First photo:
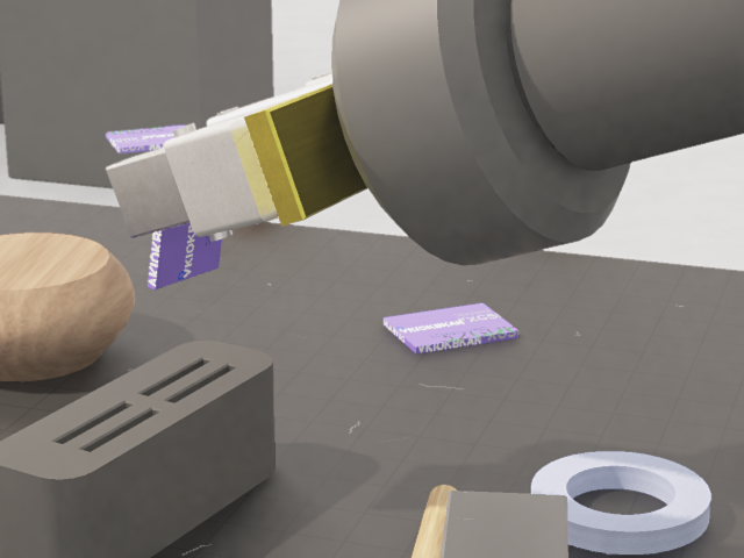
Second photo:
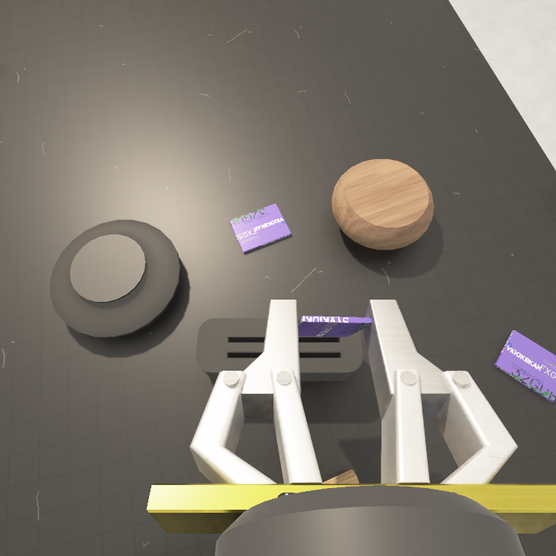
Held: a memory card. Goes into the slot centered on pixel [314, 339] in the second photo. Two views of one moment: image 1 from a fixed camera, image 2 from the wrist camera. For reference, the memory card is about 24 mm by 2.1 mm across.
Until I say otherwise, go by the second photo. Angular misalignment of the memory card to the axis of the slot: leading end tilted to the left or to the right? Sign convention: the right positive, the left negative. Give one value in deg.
-5
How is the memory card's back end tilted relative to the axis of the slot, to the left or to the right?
right
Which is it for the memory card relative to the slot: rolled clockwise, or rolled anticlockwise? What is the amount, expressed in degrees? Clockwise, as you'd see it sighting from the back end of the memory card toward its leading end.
0 deg
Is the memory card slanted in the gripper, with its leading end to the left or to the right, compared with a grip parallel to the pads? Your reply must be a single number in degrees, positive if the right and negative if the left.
-5
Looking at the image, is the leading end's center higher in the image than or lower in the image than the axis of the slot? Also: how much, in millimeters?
4 mm lower
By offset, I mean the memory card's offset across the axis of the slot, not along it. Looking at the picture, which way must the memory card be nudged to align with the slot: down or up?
Up
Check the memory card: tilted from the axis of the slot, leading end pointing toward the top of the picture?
yes
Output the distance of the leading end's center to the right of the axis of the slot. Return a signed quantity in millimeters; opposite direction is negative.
-1
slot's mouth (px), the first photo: (176, 376)
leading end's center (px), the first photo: (183, 278)
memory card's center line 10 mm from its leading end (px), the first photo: (188, 235)
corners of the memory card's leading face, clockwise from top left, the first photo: (147, 287), (211, 266), (218, 268), (154, 290)
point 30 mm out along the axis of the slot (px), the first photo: (170, 253)
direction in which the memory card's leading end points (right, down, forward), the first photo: [-0.14, 0.94, 0.31]
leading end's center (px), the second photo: (318, 334)
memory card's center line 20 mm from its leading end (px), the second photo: (329, 325)
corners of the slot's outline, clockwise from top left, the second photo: (289, 337), (339, 337), (340, 342), (289, 342)
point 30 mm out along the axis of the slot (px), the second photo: (321, 321)
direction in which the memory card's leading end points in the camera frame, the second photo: [-0.10, 0.29, 0.95]
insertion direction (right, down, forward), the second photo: [0.00, 0.39, 0.92]
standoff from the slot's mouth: 25 mm
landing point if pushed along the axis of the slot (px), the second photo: (313, 347)
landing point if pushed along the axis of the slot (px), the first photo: (187, 380)
